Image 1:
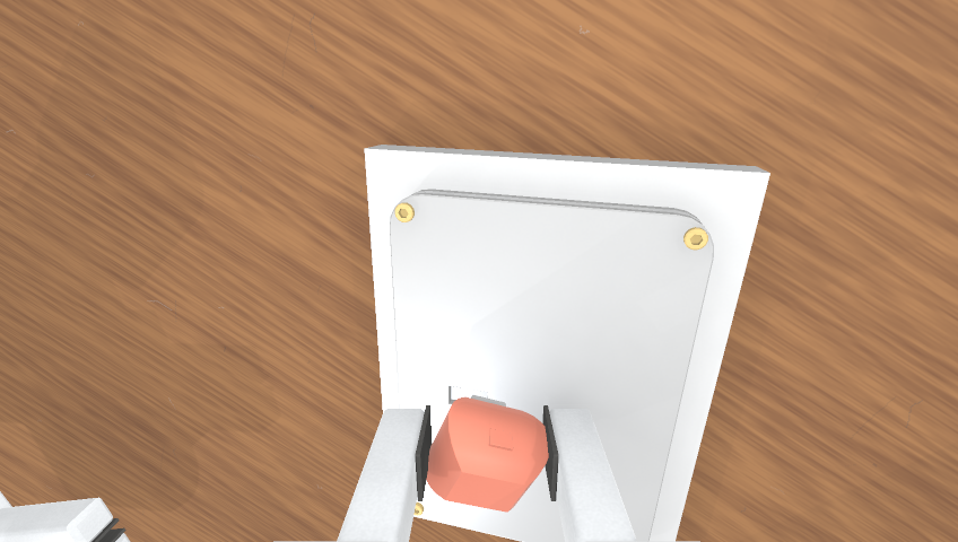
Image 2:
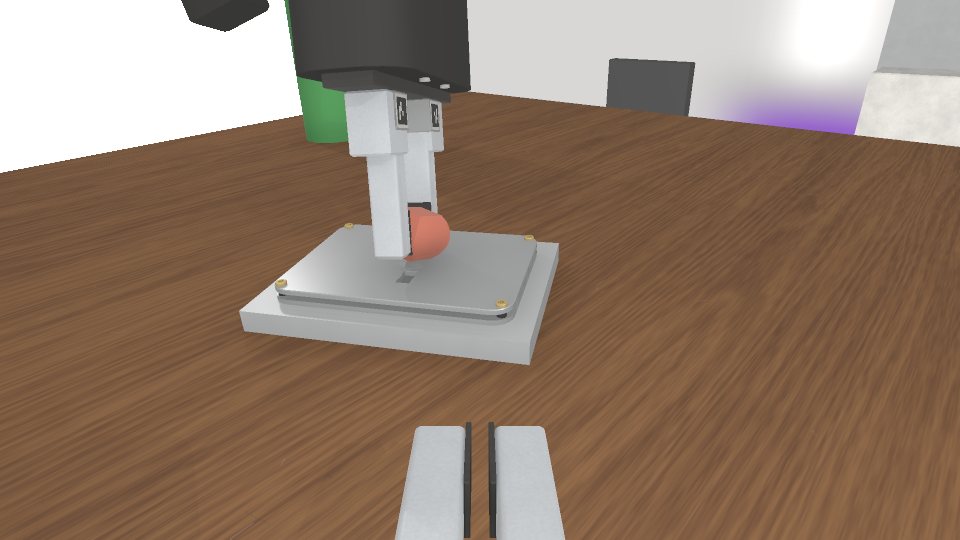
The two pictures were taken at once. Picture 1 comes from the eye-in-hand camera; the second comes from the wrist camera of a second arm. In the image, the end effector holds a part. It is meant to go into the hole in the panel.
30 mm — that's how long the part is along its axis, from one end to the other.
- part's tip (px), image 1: (486,403)
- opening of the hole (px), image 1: (467,398)
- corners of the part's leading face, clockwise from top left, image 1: (472,394), (504,402), (498,412), (467,404)
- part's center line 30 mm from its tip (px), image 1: (485,493)
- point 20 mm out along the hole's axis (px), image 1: (449,438)
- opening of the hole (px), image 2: (406,276)
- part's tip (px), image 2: (407,265)
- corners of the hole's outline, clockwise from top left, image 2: (404,270), (417,271), (408,283), (395,282)
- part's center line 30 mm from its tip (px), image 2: (420,211)
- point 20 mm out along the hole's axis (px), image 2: (403,241)
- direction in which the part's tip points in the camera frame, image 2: [-0.25, 0.93, 0.27]
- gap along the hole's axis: 3.3 mm
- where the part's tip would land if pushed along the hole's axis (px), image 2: (408,270)
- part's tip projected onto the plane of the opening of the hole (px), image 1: (488,397)
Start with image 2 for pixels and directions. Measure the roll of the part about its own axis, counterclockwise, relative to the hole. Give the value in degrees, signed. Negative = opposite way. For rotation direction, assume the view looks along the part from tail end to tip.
-20
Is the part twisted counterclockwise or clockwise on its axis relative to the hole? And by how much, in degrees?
clockwise, 20°
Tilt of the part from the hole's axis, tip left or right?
left
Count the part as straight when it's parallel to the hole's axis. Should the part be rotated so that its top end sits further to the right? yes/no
no
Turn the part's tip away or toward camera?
away
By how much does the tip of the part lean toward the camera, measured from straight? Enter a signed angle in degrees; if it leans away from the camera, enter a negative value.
7°
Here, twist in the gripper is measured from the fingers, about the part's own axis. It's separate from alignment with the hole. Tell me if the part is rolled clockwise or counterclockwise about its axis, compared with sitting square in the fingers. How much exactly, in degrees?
clockwise, 20°
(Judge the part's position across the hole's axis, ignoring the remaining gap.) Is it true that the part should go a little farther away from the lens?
No
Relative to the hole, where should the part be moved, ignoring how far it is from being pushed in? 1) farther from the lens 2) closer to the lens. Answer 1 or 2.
2
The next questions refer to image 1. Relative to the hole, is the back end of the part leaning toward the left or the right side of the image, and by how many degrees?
Toward the right side, 17 degrees
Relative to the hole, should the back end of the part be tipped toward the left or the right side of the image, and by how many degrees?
Toward the left side, 17 degrees
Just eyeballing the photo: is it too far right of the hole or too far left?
It's too far right.
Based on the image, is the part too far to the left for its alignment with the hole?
No
